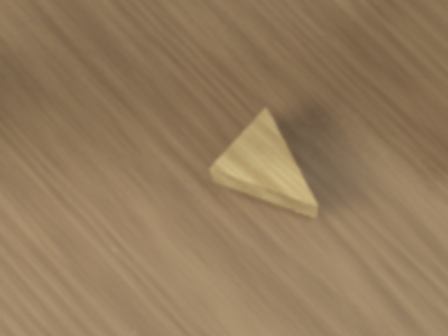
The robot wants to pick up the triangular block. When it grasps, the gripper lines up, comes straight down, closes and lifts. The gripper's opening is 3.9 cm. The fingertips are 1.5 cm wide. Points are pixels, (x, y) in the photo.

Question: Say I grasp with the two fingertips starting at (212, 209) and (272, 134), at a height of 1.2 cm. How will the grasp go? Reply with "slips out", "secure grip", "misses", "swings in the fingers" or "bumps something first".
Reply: bumps something first
